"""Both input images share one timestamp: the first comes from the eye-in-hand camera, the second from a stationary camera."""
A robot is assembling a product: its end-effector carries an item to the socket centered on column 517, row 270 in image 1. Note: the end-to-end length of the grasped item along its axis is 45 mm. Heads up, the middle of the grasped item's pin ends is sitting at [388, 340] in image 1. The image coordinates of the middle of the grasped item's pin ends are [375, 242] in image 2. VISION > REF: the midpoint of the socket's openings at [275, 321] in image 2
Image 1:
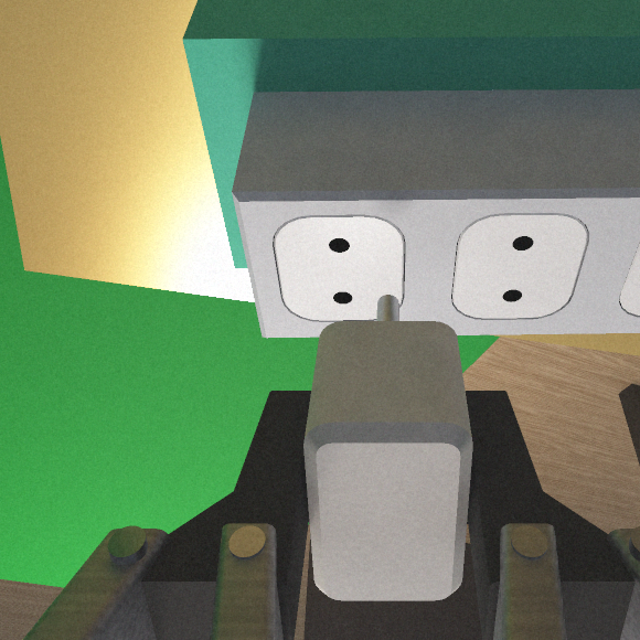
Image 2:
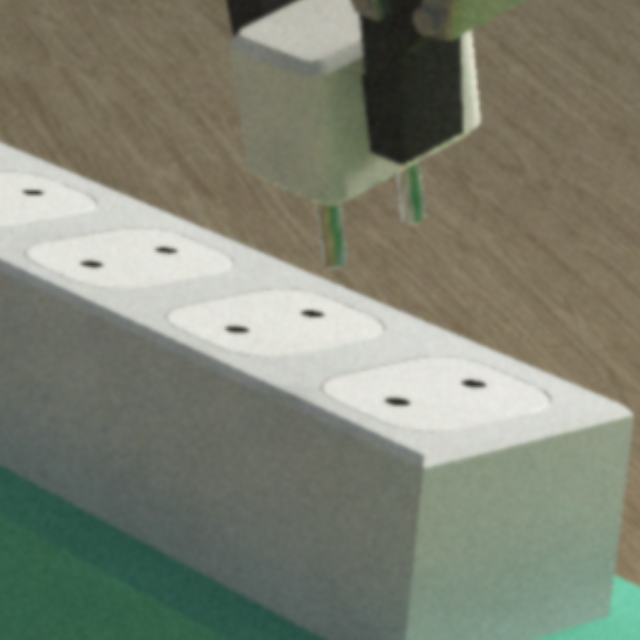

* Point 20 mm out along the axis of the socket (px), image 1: [531, 337]
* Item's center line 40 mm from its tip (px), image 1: [388, 498]
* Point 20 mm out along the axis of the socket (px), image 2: [284, 219]
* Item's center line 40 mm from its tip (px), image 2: [351, 38]
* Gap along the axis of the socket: 26.0 mm
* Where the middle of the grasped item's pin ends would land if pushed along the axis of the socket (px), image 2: [361, 381]
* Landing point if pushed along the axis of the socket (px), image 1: [386, 249]
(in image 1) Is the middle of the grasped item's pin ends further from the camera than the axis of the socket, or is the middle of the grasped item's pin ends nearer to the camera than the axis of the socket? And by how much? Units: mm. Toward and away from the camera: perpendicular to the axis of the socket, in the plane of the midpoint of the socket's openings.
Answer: Nearer, 12.5 mm
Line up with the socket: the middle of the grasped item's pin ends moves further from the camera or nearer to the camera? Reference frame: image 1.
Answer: Further
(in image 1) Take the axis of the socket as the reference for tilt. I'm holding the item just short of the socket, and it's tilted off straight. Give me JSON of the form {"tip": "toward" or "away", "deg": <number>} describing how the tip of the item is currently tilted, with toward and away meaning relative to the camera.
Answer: {"tip": "away", "deg": 16}
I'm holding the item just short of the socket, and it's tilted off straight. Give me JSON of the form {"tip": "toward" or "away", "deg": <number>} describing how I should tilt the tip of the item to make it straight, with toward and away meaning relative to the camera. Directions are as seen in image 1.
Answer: {"tip": "toward", "deg": 16}
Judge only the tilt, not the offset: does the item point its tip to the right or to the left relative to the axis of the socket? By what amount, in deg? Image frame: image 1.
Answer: Left, 1°
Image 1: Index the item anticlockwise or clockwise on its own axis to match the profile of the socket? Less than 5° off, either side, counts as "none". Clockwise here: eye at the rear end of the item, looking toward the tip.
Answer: none
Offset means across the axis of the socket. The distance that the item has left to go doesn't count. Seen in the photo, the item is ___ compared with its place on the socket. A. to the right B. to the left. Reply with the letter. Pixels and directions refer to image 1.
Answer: B
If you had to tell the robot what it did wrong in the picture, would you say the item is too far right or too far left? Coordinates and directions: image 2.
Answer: I'd say it's too far right.
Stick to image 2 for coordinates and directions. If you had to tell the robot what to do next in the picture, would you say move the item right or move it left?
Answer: I'd say move it left.
